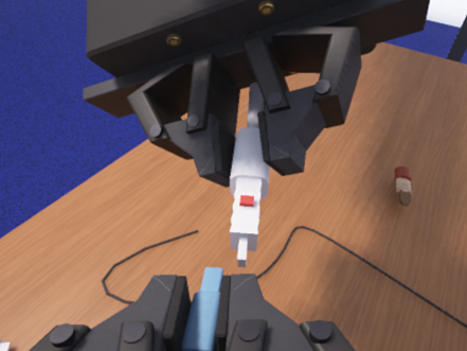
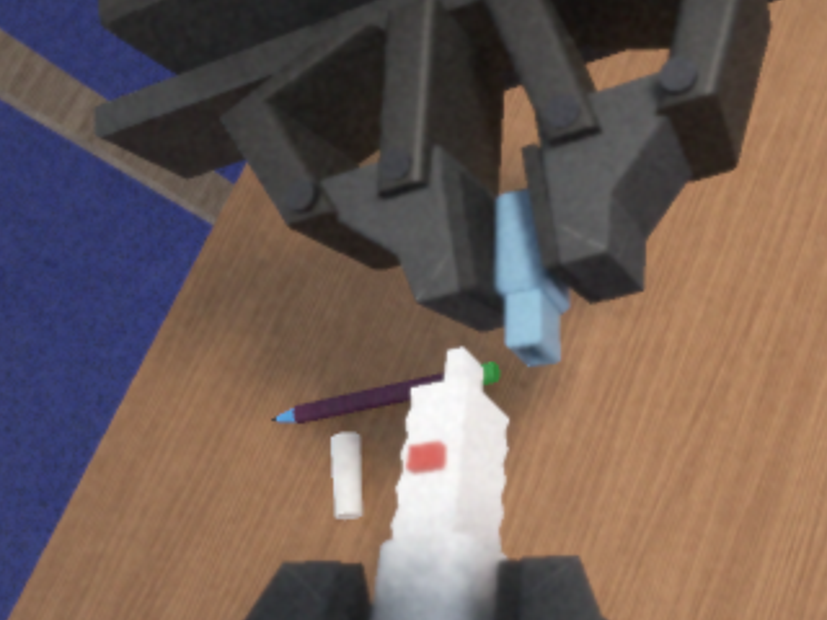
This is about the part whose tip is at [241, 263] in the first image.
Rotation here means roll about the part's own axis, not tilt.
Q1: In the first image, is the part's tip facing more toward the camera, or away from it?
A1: toward
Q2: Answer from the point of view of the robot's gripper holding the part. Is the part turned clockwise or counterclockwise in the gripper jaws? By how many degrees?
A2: 22 degrees counterclockwise
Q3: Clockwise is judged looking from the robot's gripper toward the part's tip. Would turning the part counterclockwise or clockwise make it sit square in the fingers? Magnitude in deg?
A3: 22 degrees clockwise
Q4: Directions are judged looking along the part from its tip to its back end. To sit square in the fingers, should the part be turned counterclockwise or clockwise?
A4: counterclockwise
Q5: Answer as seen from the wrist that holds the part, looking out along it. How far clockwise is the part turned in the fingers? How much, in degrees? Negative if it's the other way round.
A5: -22
